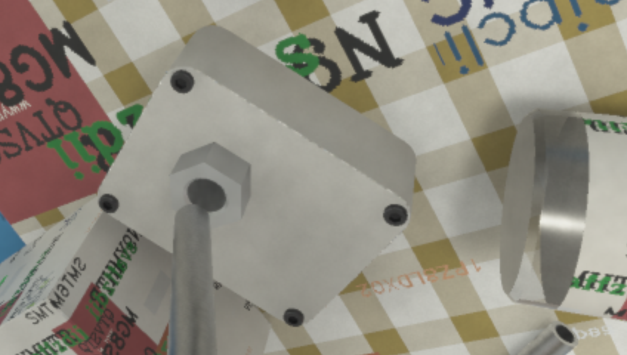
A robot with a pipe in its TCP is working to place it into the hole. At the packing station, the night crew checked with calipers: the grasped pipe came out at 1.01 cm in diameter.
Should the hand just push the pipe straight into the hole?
Not yet. Tilt the pipe's back end 11° to the left and 19° further from the camera, pivoting on its tip. Then slide it straight in.
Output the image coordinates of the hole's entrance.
x=205, y=197
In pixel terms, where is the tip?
x=192, y=220
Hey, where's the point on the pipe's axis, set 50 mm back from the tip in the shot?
x=192, y=318
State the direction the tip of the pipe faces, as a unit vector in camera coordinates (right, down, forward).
[0.00, -0.33, 0.95]
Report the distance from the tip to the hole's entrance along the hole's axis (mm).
10.9 mm
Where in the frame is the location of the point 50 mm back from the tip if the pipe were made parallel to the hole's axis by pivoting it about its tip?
x=128, y=353
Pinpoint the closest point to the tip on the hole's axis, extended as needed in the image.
x=194, y=219
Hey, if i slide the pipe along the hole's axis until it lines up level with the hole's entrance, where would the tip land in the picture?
x=203, y=198
